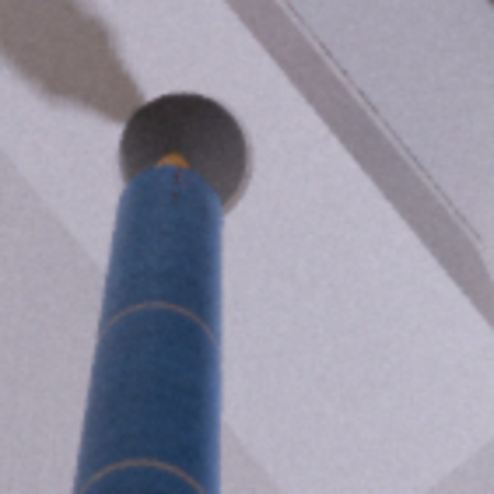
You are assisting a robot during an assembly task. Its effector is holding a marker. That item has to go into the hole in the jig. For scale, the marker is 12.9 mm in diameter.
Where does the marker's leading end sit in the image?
(174, 155)
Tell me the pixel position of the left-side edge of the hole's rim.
(118, 165)
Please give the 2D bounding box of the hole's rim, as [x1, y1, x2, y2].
[117, 94, 247, 223]
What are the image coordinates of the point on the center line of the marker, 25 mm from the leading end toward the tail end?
(168, 234)
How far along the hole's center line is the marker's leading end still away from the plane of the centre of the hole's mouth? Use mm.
1.8 mm
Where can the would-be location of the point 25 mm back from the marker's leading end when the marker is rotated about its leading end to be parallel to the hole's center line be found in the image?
(182, 238)
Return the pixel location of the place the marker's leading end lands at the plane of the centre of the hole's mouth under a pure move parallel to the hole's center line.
(174, 150)
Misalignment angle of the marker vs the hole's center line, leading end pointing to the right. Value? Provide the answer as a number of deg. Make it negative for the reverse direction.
4
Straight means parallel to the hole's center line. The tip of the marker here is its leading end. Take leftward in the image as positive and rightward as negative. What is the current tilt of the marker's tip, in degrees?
-4°
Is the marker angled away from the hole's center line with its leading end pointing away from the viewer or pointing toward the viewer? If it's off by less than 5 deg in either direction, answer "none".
none
